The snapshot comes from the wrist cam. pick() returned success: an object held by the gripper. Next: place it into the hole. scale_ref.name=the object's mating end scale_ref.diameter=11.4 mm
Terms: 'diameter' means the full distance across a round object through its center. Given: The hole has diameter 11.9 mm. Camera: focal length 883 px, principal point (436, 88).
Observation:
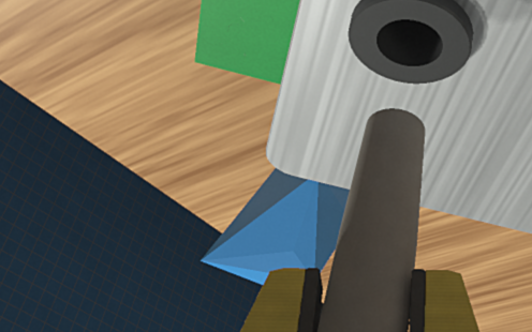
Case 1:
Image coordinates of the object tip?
(395, 129)
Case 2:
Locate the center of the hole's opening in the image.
(409, 43)
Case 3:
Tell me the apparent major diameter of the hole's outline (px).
67 px
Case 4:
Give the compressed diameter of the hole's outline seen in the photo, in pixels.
46 px
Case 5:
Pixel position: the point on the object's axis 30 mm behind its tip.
(370, 287)
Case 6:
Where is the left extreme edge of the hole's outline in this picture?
(376, 38)
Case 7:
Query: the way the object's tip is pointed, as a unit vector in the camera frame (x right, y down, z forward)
[0.08, -0.70, 0.71]
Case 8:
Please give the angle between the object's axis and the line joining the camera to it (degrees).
48°
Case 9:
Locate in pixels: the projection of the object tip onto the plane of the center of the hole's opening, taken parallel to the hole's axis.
(409, 44)
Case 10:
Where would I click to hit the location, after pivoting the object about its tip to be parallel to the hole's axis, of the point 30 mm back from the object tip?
(368, 294)
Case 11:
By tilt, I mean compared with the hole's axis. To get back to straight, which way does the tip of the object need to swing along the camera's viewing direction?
Toward the camera
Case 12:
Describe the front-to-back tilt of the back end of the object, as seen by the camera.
Leaning toward the camera
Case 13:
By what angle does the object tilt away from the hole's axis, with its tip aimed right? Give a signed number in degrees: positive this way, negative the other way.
0
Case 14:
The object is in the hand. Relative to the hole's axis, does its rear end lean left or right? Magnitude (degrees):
0°
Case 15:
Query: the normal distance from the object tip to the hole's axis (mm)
0.2 mm
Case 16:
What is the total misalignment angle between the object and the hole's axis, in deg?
4°
